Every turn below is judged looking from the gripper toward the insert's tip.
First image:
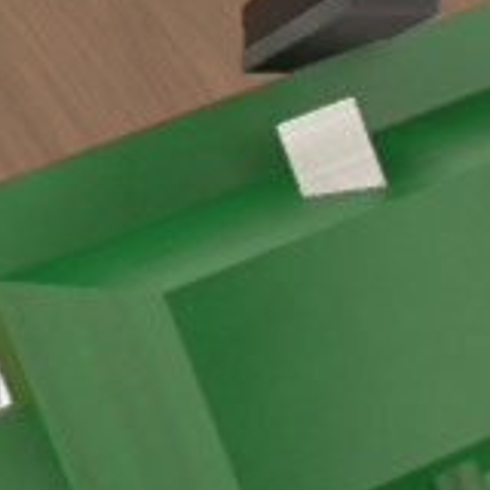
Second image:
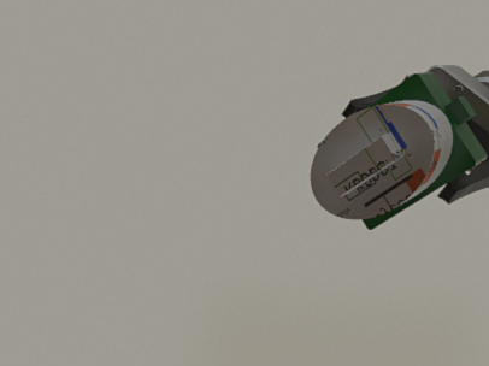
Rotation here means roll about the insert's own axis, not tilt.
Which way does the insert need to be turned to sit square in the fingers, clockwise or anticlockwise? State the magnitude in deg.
Clockwise, 18.4°
